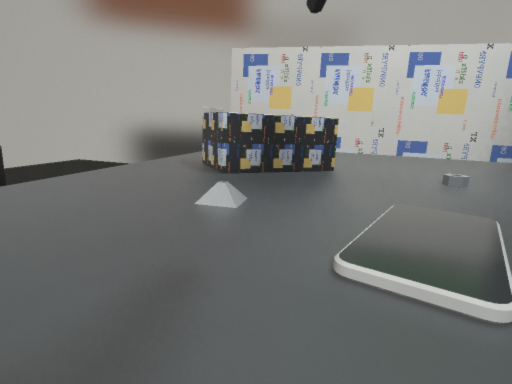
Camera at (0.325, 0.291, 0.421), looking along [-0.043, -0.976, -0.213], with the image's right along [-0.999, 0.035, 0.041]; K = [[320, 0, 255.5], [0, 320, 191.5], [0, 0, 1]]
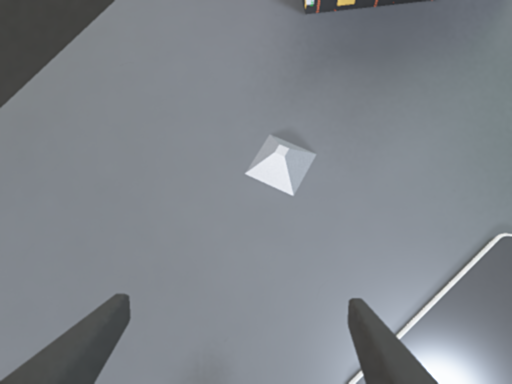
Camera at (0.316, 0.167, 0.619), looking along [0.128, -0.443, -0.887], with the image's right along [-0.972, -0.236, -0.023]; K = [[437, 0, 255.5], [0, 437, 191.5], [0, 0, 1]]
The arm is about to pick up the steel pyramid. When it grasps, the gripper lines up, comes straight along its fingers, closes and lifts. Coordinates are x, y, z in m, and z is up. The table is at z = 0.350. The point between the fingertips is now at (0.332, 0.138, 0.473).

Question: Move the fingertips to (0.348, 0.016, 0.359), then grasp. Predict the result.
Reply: It slips out as the fingers close.
